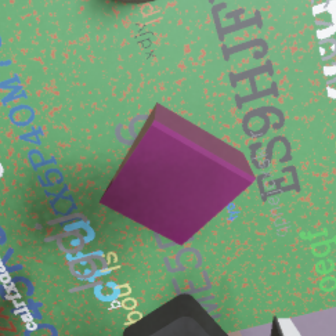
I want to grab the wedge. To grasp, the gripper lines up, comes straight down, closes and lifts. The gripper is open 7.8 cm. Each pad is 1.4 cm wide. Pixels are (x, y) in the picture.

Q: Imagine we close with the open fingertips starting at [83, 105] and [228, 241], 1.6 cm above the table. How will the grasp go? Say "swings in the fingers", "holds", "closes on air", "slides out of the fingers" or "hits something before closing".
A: holds
